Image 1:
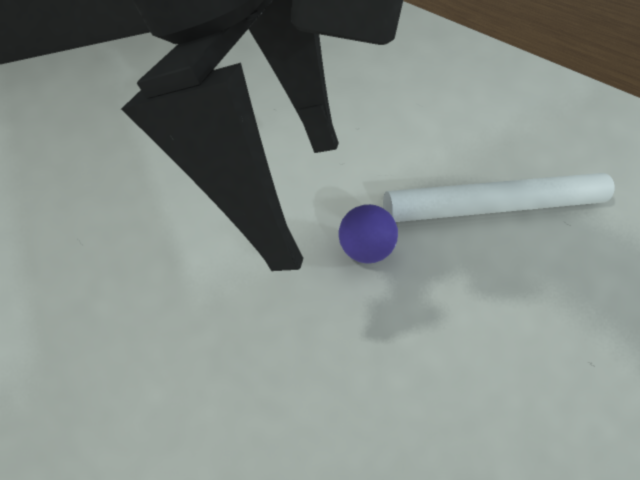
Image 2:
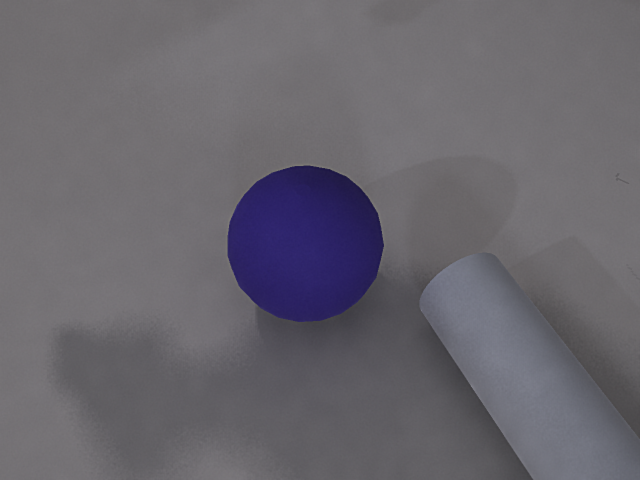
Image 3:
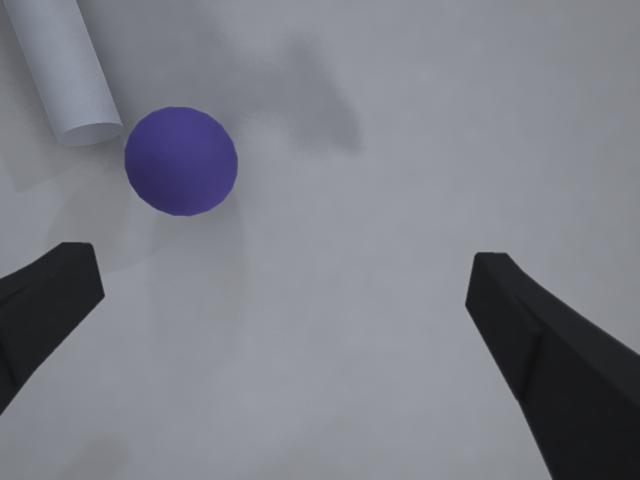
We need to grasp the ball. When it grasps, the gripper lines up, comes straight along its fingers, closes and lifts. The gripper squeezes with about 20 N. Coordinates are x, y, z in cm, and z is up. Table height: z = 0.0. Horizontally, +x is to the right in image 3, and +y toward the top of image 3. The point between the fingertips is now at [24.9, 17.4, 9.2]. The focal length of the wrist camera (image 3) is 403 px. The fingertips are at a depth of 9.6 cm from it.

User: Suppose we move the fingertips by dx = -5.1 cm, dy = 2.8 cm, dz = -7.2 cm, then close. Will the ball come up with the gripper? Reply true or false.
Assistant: true

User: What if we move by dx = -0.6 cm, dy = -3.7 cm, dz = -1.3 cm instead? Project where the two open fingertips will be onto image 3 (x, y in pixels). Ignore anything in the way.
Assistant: [111, 393] and [428, 403]

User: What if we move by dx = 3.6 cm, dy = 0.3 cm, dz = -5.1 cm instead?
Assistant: [276, 241] and [520, 247]

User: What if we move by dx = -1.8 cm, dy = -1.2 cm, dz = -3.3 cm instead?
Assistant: [105, 290] and [376, 297]

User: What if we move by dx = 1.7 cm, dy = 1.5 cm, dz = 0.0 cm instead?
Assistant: [170, 208] and [545, 216]
